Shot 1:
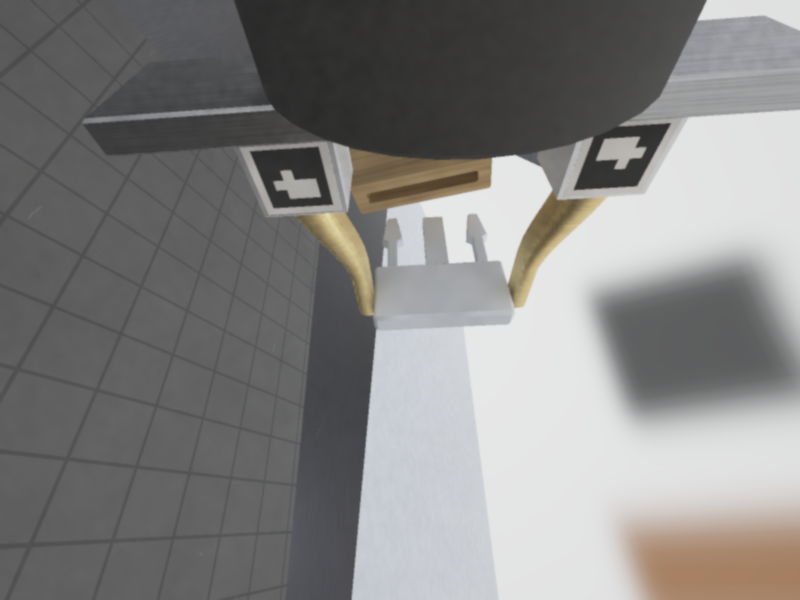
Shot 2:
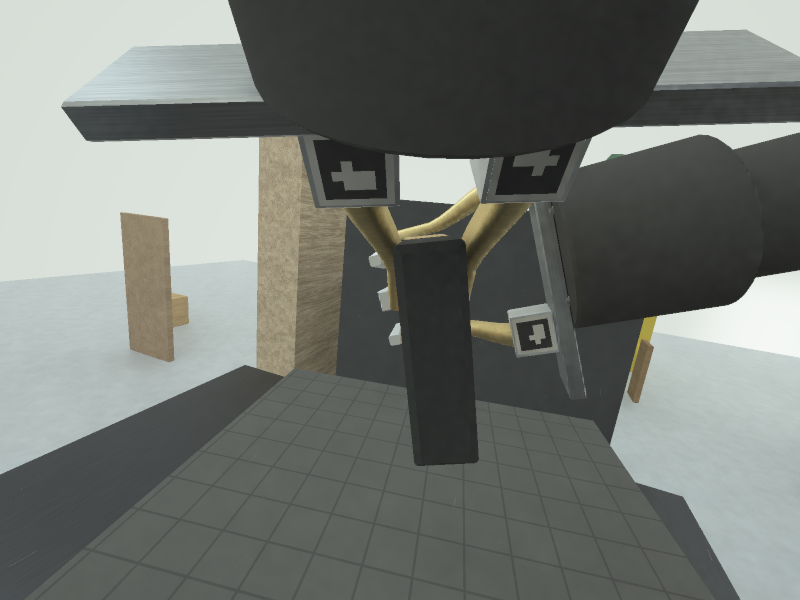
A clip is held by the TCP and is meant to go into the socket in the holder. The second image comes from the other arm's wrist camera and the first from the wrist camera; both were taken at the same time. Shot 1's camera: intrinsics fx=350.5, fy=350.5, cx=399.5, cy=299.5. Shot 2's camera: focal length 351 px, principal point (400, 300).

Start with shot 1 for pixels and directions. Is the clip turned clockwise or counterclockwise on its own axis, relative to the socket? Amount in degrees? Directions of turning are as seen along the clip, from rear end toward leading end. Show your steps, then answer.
Across its leading end, its midline runs from (387, 222) to (476, 217)
Matched to the socket, that would run from (388, 227) to (477, 212)
So it's rolled about 8° clockwise
Answer: Clockwise, 8°
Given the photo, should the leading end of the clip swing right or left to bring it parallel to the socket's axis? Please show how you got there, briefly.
Leading end at (432, 220)
30 mm back along its center line: (439, 281)
If it were straight, that would be at (443, 291)
The difference has a component of 2.8 px left
At about 3.13 px/mm, that's 2.8 / 3.13 = 0.9 mm
Its rear end leans asin(0.9 / 30) = 2° that way, so its leading end points right
Answer: Left
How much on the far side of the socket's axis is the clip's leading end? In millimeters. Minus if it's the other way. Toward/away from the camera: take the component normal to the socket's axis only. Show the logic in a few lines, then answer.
Shot 1: leading end at (432, 220), socket at (421, 187)
Shot 2: leading end at (384, 301), socket at (430, 302)
Let g be the gap along the axis, d the offset away from shot 1's camera, and s the offset to the right in shot 1
s ≈ 1.8 mm
In shot 1 it looks 11.9 mm out along the axis: 0.72 g + 0.69 d - 0.01 s = 11.9
In shot 2 it looks -15.7 mm across the axis (right is positive): -1.0 d + 0.03 s = -15.7
Solving: g = 1.5 mm, d = 15.8 mm
Answer: 15.8
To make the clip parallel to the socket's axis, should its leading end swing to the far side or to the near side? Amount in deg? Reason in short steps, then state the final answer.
If it were straight, the clip would be seen about 51° from end-on
It's seen about 40° from end-on
Its rear end leans 51 - 40 = 11° to the near side, so its leading end points to the far side
Answer: Near side, 11°
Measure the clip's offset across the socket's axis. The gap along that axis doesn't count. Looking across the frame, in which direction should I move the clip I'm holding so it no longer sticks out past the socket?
To the left.
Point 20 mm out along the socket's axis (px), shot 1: (429, 236)
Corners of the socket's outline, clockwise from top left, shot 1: (365, 194), (478, 170), (478, 181), (369, 203)
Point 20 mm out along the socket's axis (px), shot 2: (428, 291)
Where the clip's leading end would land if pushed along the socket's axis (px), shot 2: (384, 301)
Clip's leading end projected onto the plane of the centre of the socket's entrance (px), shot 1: (431, 217)
